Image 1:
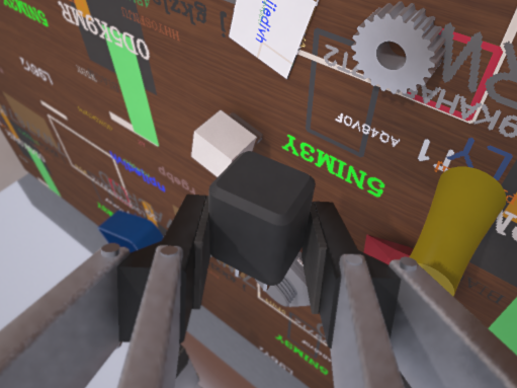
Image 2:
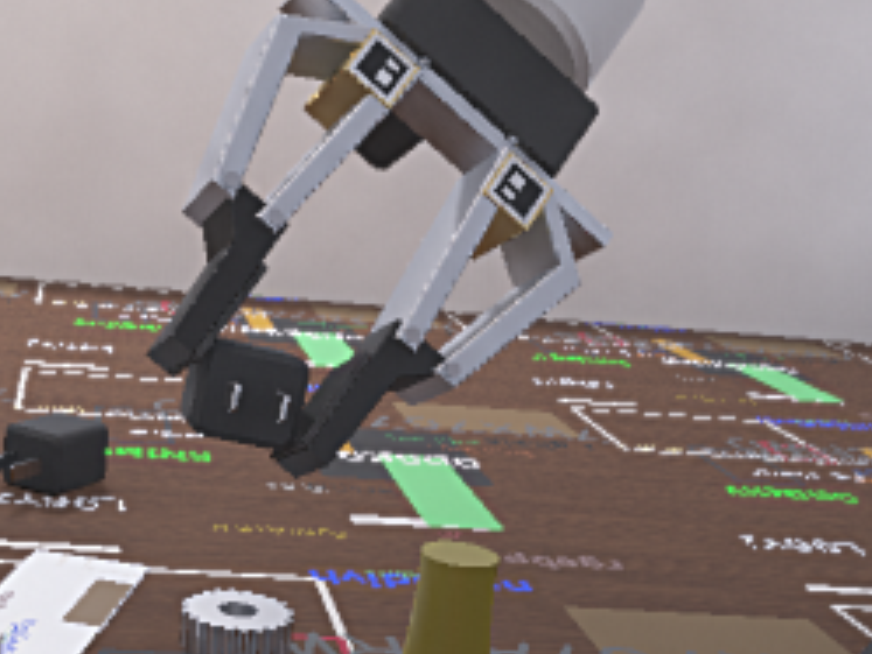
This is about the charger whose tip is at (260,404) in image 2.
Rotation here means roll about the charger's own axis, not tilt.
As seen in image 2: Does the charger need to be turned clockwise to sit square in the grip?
yes

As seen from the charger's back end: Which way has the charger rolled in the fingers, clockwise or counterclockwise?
clockwise

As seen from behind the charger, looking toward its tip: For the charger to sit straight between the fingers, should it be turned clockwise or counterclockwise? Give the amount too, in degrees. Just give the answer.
counterclockwise, 28°
